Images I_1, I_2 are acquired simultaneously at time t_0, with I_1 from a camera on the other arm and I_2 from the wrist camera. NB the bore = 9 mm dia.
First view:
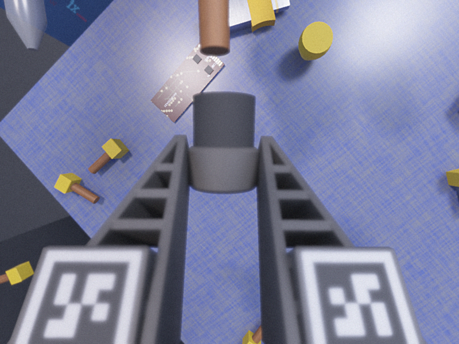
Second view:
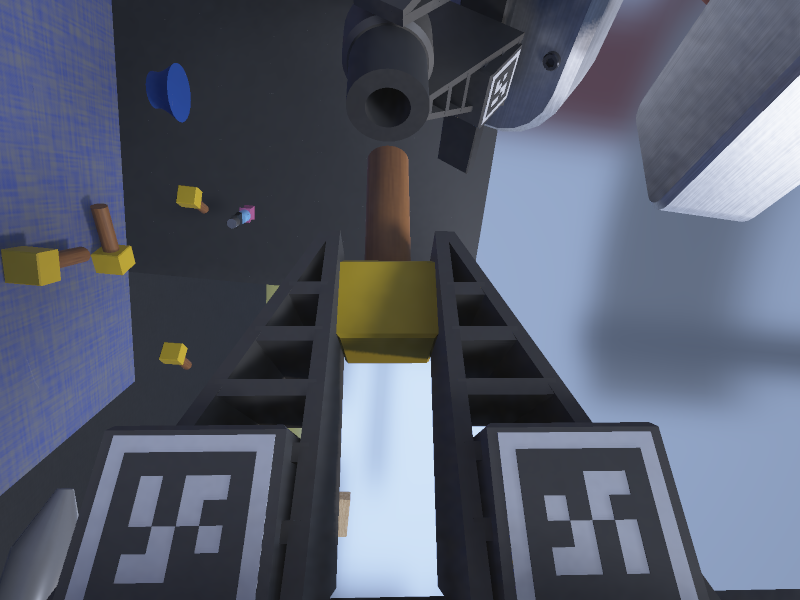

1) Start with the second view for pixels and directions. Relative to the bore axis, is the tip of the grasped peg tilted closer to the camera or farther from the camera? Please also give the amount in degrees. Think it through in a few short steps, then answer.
Tip at [387, 161]
30 mm back along its center line: [387, 306]
If it were straight, that would be at [387, 303]
The difference has a component of 3.0 px farther from the camera
At about 2.72 px/mm, that's 3.0 / 2.72 = 1.1 mm
Its rear end leans asin(1.1 / 30) = 2° that way, so its tip points closer to the camera
Answer: closer, 2°

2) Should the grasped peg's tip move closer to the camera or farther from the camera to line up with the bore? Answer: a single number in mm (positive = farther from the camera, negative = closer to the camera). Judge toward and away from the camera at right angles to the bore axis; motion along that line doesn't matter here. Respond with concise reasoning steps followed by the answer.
The second view: tip at [387, 161], bore at [387, 108]
The first view: tip at [215, 51], bore at [224, 97]
Let g be the gap along the axis, d the offset away from the second view's camera, and s the offset to the right in the second view
s ≈ 0.0 mm
In the second view it looks 9.0 mm out along the axis: 0.62 g + 0.78 d = 9.0
In the first view it looks 11.2 mm out along the axis: 0.99 g + 0.16 s = 11.2
Solving: g = 11.3 mm, d = 2.5 mm
Answer: -2.5
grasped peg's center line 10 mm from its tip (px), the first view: [213, 8]
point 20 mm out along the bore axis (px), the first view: [225, 14]
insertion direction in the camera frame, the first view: [-0.02, 0.99, 0.15]
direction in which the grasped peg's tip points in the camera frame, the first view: [0.02, 0.99, 0.15]
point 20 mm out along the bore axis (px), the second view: [387, 187]
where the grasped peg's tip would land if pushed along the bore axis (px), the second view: [388, 119]
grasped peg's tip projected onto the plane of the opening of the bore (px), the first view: [214, 97]
